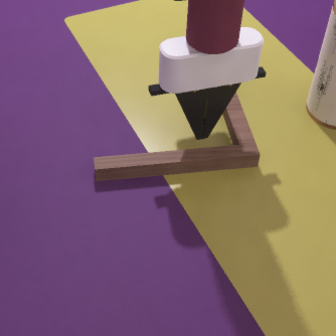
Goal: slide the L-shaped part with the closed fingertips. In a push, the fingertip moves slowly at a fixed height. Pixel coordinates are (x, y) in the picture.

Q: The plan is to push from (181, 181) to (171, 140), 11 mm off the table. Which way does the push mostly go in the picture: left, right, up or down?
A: up

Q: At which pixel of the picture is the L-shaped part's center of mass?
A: (200, 141)

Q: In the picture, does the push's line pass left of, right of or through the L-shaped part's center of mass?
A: Left of it

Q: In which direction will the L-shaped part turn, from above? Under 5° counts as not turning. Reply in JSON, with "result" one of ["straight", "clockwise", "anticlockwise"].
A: {"result": "clockwise"}
